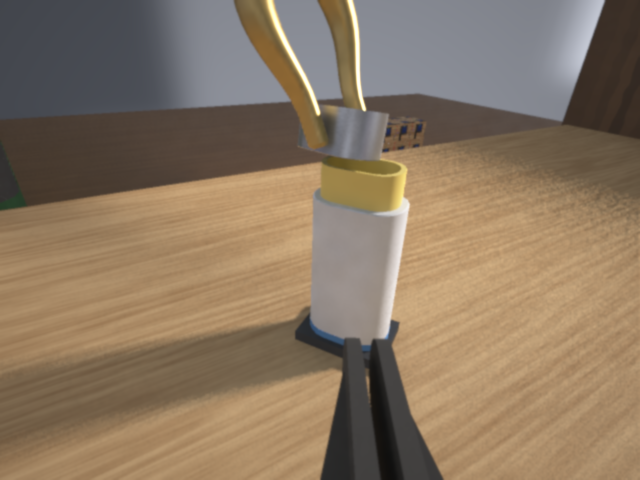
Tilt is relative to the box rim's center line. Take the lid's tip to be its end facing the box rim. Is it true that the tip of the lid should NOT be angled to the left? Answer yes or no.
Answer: yes

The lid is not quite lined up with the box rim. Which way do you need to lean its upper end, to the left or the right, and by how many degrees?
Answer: To the left, 5.0°

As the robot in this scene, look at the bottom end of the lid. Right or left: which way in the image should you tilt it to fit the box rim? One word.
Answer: right

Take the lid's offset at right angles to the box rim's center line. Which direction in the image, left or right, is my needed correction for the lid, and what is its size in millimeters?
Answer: Right, 14 mm

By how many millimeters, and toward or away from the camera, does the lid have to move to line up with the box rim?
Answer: 6 mm toward the camera.

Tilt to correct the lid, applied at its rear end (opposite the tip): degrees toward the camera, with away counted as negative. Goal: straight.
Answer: 10.2°
